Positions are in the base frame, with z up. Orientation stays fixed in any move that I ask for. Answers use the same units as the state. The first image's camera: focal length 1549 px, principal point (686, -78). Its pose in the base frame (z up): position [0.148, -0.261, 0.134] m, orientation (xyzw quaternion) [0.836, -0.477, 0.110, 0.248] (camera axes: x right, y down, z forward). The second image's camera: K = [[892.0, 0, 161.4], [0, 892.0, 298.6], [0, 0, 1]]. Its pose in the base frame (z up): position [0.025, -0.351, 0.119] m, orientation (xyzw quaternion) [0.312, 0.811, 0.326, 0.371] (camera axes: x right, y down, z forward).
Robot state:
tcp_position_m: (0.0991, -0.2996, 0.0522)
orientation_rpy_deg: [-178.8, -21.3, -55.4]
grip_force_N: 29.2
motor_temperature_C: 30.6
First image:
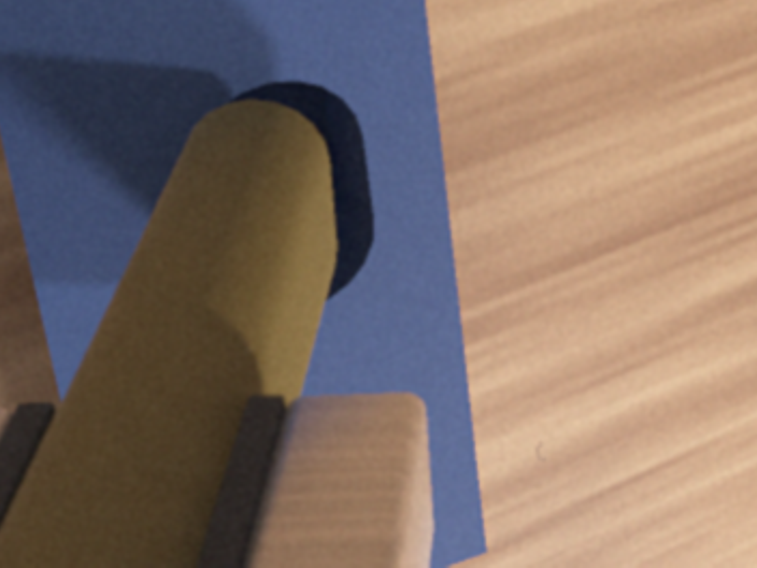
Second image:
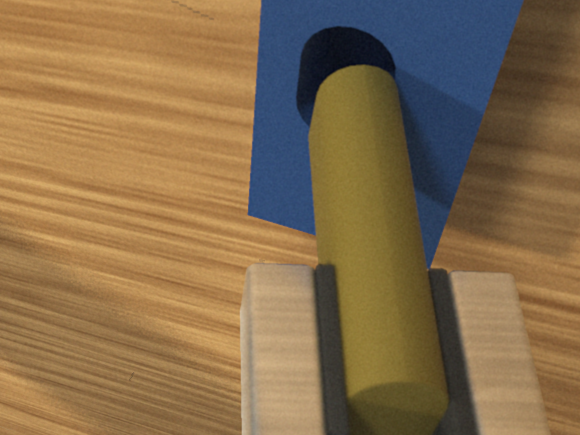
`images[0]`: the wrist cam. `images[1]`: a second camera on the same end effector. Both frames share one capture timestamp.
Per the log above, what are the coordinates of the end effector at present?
(0.0991, -0.2996, 0.0522)
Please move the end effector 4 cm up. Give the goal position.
(0.0991, -0.2996, 0.0922)
